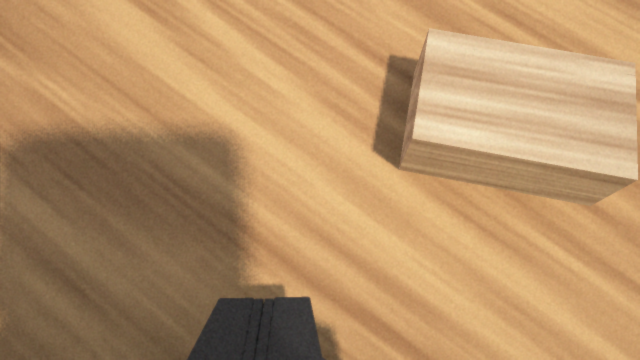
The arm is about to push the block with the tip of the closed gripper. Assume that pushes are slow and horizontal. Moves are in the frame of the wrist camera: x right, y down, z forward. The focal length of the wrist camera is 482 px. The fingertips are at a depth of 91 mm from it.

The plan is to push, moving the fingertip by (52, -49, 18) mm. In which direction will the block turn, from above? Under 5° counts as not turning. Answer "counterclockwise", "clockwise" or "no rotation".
clockwise

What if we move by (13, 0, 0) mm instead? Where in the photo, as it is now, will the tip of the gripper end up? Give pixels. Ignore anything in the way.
(335, 323)
